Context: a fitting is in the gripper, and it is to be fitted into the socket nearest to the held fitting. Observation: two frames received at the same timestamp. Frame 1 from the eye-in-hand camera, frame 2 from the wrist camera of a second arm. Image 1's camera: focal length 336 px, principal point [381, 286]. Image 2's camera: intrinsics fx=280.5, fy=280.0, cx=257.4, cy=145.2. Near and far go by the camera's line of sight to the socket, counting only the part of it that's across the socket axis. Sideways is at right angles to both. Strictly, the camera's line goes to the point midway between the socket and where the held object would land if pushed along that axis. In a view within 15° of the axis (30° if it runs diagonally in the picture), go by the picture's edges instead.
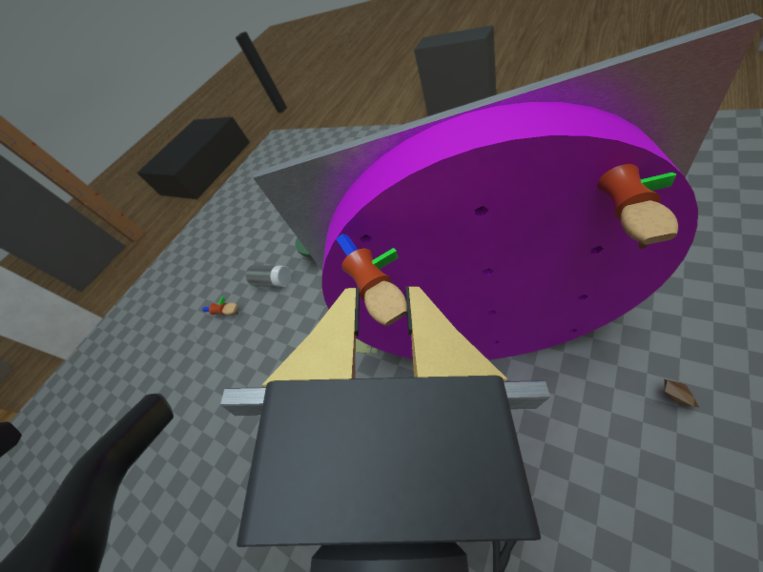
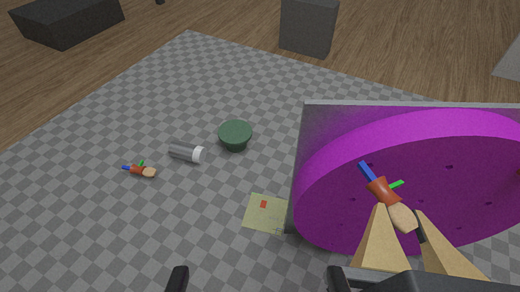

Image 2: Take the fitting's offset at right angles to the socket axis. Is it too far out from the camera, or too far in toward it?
Too far in toward the camera, 11.4 mm.
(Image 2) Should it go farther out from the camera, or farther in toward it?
Farther out from the camera, 11.4 mm.
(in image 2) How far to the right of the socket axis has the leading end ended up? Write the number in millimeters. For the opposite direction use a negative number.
-4.9
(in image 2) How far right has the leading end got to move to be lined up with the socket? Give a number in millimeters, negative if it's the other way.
+4.9
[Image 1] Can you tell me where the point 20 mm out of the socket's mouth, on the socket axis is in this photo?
[365, 270]
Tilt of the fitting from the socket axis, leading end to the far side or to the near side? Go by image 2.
near side
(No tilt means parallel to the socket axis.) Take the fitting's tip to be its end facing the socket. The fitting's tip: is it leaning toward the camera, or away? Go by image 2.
toward
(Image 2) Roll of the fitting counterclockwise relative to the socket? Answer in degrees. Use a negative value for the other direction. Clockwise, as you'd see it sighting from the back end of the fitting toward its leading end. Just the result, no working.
-5
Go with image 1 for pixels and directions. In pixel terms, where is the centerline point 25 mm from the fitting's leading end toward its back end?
[366, 274]
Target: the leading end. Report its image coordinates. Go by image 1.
[341, 238]
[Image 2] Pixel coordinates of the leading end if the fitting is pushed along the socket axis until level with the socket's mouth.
[358, 158]
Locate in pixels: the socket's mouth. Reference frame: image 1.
[366, 239]
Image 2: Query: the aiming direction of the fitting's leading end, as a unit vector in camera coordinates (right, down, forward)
[-0.42, -0.76, 0.49]
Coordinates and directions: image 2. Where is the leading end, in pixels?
[360, 162]
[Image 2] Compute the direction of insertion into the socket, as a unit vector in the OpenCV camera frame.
[0.03, -0.75, 0.66]
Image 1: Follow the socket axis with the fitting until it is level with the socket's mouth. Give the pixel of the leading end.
[342, 232]
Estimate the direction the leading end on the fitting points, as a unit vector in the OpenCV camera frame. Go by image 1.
[-0.49, -0.70, 0.52]
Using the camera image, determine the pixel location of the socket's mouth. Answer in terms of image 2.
[368, 165]
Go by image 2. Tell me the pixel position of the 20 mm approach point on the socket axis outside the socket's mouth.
[375, 189]
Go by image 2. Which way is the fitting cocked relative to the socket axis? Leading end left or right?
left
